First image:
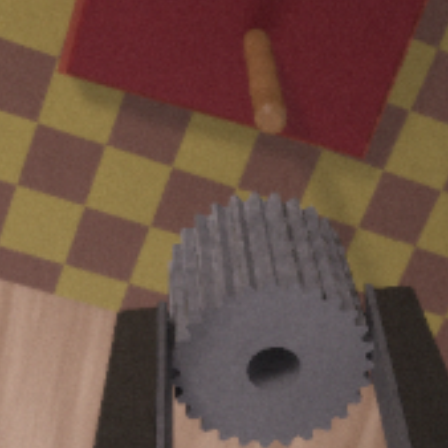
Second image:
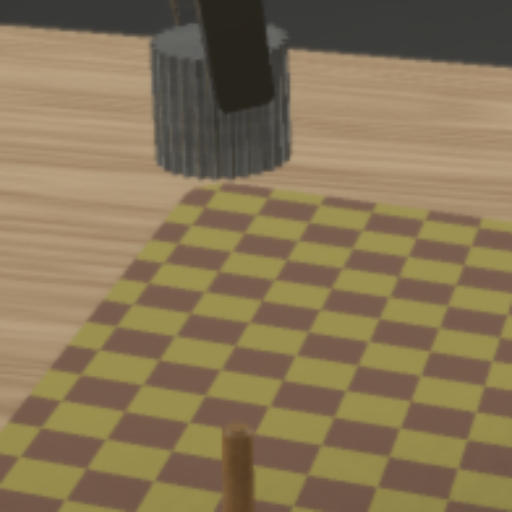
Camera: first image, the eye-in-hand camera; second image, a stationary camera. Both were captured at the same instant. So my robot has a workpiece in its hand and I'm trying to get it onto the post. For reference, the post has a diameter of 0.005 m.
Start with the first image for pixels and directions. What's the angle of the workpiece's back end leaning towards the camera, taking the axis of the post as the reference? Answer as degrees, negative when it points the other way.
-1
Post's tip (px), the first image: (271, 121)
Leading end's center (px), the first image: (257, 270)
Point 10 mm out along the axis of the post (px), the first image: (276, 147)
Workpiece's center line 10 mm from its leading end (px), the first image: (265, 319)
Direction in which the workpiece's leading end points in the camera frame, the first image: [-0.15, -0.48, 0.87]
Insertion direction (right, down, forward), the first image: [-0.12, -0.46, 0.88]
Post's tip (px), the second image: (237, 426)
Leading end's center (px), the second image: (223, 156)
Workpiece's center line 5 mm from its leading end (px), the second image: (222, 126)
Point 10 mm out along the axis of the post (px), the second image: (236, 369)
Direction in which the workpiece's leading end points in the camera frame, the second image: [0.07, 0.92, 0.39]
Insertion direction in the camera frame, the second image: [0.05, 0.93, 0.36]
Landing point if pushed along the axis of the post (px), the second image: (229, 414)
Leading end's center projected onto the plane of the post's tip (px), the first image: (240, 125)
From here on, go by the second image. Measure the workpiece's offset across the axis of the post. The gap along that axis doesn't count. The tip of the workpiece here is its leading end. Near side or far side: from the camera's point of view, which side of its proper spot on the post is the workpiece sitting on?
Far side
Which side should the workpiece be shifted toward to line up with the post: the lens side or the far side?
the lens side
